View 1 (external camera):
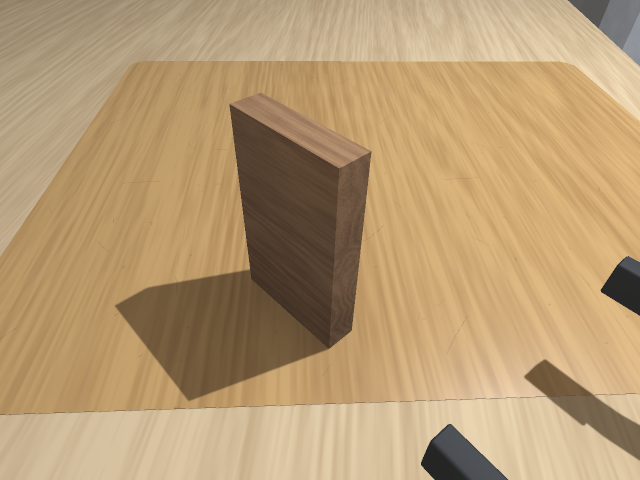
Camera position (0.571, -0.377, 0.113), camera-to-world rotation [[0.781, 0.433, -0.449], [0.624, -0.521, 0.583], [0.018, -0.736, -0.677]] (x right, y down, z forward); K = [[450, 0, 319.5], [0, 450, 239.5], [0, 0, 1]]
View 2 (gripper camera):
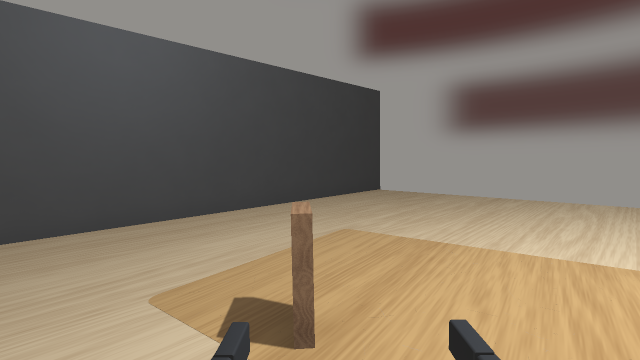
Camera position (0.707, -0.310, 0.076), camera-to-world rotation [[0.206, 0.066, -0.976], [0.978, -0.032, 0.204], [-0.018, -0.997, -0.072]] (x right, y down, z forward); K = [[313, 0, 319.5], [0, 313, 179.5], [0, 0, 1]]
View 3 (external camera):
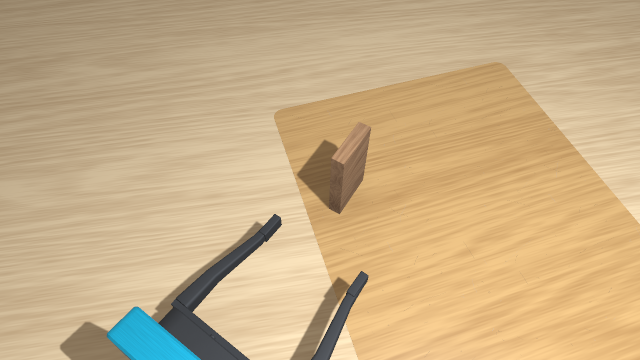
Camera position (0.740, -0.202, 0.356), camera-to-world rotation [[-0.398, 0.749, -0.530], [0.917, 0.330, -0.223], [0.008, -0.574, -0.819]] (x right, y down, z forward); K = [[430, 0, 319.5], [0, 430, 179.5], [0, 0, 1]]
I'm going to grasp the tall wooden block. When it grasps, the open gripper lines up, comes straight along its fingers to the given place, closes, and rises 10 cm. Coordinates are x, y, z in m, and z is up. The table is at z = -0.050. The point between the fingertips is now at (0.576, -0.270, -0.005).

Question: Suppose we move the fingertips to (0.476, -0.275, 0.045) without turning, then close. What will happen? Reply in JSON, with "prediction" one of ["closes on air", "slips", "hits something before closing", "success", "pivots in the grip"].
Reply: {"prediction": "success"}
